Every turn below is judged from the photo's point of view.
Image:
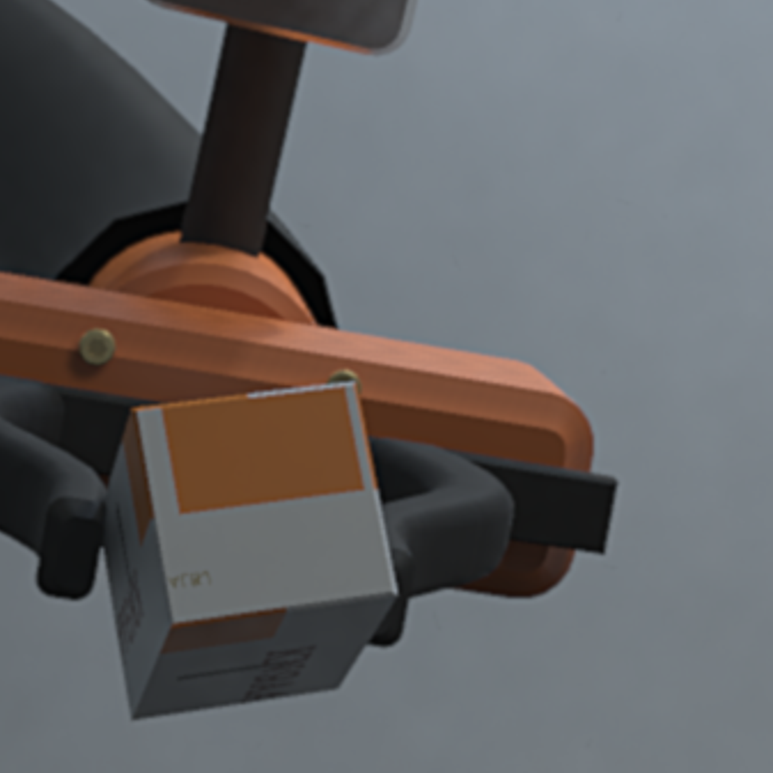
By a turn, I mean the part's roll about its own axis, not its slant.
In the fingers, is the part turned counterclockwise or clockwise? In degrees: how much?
18 degrees counterclockwise
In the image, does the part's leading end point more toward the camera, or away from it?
toward
